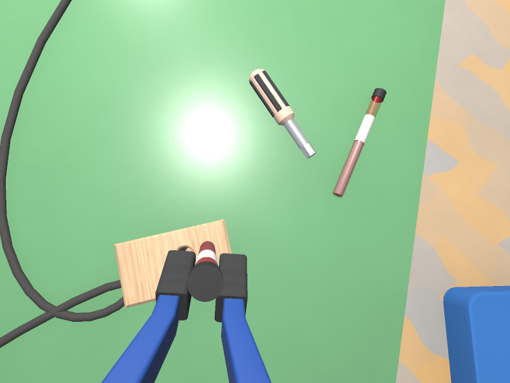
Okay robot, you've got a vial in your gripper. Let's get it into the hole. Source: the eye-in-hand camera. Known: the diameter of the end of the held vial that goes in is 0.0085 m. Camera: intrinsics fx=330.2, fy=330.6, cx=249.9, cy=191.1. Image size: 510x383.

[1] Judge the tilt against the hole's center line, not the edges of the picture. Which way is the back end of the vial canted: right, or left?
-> It's canted right.
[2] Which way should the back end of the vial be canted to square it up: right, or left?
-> It should be canted left.
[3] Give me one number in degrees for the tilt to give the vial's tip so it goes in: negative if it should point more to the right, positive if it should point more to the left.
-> -3°
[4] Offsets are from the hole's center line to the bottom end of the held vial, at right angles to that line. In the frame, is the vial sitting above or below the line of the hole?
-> Above
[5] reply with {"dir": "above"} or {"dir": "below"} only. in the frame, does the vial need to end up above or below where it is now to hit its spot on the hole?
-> {"dir": "below"}
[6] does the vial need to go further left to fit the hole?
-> yes
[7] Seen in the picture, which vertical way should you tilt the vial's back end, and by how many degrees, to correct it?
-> Up, 5°
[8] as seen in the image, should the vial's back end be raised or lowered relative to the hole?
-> it should be raised.
